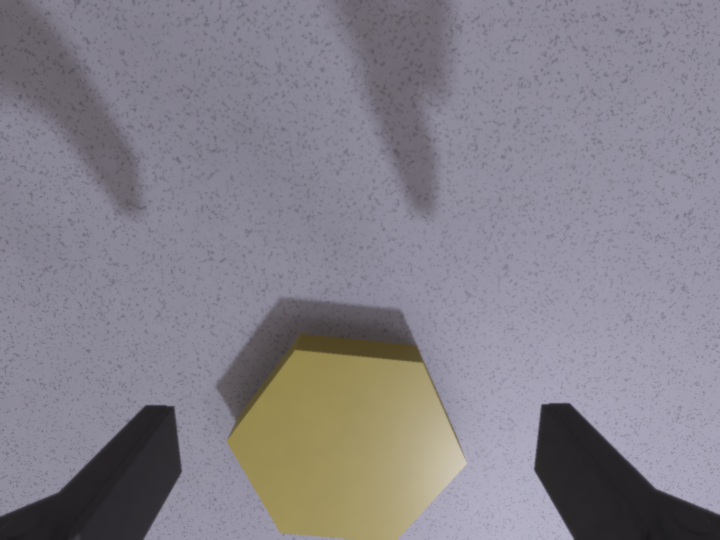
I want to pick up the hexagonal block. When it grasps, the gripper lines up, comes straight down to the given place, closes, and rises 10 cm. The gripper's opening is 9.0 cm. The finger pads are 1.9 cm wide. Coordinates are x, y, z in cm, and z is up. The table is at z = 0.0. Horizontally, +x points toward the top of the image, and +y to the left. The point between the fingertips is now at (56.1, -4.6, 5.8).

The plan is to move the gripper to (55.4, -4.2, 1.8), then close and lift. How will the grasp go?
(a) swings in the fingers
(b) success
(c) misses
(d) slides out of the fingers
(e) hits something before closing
c
